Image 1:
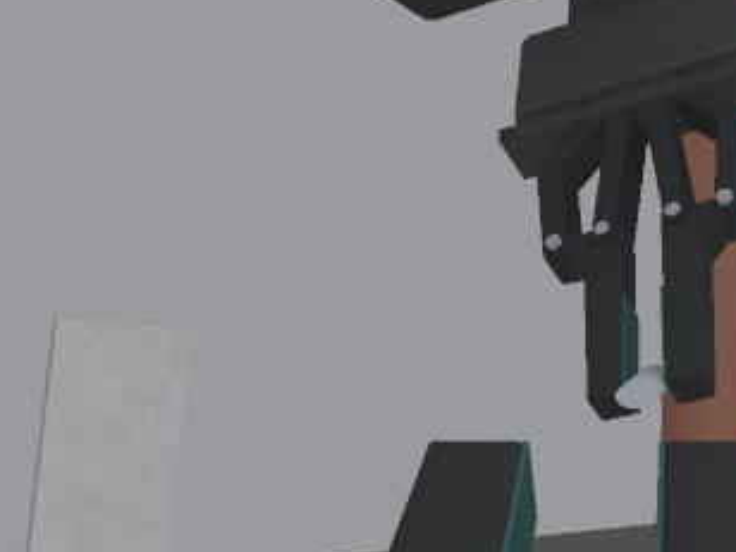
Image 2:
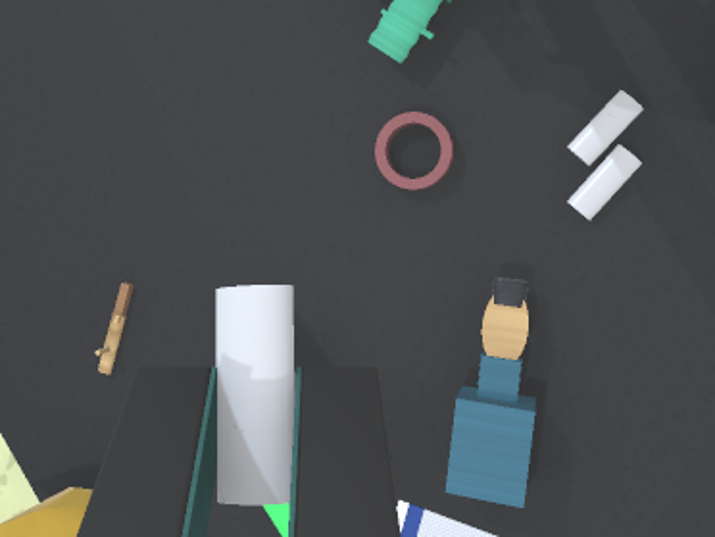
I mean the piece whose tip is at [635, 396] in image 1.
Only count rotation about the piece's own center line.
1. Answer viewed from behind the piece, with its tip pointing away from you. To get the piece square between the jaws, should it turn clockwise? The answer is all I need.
yes
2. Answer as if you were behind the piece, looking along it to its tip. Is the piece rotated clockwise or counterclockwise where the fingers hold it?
counterclockwise
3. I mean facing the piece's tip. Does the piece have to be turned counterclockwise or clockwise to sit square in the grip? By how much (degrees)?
15 deg counterclockwise
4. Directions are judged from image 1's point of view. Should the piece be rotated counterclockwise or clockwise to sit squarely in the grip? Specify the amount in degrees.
15 deg counterclockwise
